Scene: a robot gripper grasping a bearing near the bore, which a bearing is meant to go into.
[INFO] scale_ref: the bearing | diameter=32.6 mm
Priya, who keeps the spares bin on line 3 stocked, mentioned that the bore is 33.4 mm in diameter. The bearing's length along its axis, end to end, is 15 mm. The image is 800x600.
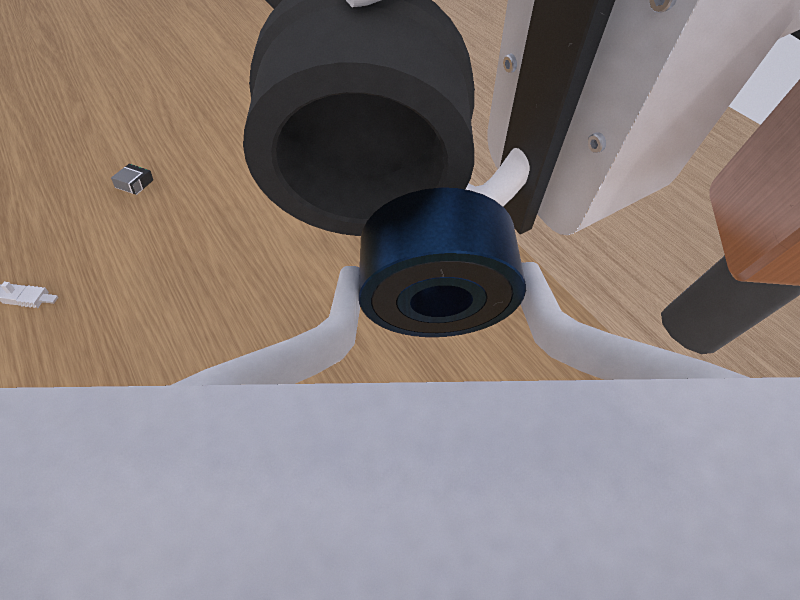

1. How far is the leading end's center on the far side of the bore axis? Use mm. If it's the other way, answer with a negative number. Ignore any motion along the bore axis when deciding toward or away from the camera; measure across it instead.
+11.5
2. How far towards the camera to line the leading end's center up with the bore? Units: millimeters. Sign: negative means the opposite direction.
+11.5
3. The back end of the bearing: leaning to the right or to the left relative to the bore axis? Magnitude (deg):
1° right
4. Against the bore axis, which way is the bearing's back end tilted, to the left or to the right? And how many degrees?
1° right
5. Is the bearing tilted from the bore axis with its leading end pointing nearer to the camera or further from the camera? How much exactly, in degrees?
3° further
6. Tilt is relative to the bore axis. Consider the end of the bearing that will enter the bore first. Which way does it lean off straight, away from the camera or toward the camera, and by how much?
Away from the camera, 3°
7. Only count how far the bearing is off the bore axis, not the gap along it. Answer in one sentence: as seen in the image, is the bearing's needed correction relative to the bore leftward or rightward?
Its needed correction is leftward.
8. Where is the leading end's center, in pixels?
(436, 243)
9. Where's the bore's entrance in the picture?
(361, 170)
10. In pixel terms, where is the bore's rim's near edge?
(352, 96)
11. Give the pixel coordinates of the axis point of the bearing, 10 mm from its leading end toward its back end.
(439, 282)
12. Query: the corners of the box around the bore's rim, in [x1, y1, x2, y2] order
[276, 96, 443, 221]
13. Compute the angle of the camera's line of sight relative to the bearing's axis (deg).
52
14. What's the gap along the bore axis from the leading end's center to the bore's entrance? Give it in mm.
10.1 mm
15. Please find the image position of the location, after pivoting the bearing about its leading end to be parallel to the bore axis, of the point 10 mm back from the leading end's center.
(438, 284)
